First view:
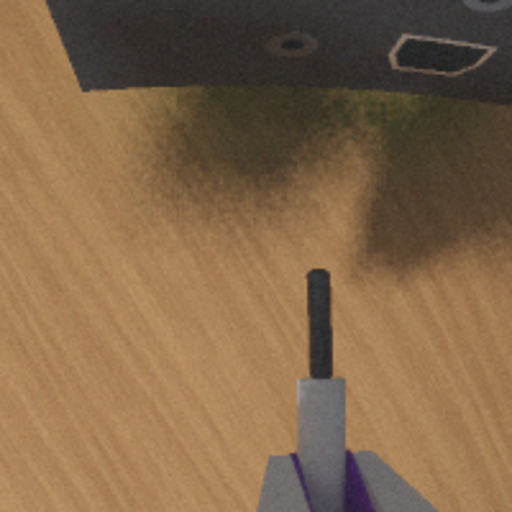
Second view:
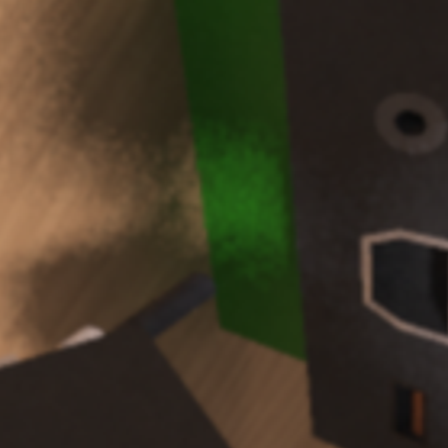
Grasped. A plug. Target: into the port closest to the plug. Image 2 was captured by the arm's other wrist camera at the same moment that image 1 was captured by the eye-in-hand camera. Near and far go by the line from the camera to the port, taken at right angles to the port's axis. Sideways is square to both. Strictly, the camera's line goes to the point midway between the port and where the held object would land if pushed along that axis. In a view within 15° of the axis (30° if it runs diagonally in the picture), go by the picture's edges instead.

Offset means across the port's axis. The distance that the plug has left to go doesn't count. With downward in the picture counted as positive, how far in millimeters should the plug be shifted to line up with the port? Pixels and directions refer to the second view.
-1.2 mm
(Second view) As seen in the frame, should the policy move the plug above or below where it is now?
Above
